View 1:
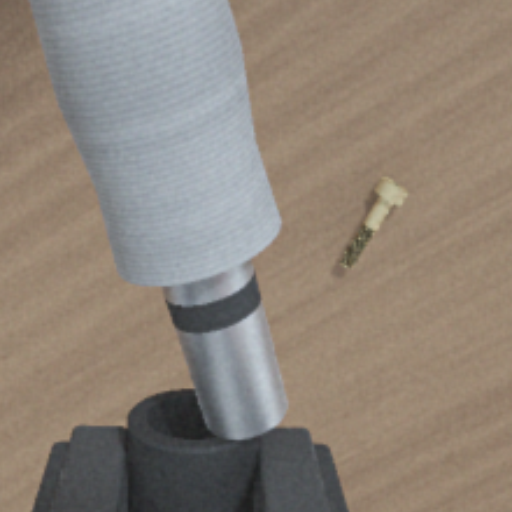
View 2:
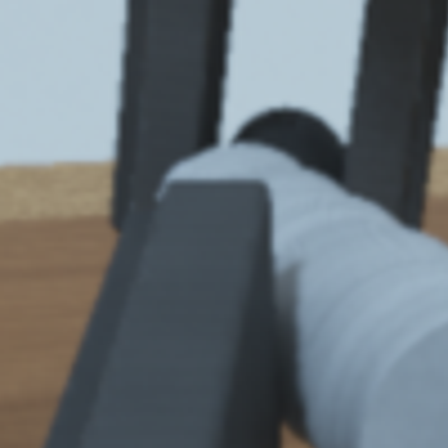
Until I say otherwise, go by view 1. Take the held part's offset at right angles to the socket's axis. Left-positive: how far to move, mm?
6 mm

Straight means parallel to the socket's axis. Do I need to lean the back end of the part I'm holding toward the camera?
No.

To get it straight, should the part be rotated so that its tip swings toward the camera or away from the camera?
Toward the camera

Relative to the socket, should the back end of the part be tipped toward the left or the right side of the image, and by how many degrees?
Toward the right side, 17 degrees

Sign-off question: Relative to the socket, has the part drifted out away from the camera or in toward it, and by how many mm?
In toward the camera, 2 mm
